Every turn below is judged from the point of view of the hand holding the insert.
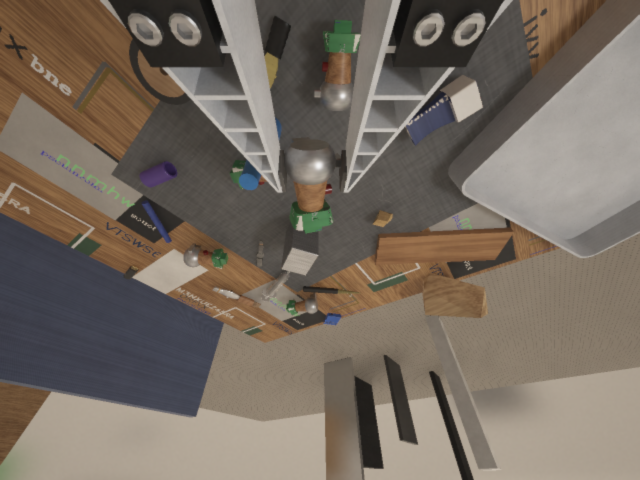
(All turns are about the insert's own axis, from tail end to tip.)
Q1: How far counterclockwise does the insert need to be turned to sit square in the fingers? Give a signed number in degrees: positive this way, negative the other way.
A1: -18

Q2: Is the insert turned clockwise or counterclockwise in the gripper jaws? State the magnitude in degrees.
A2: 18° counterclockwise
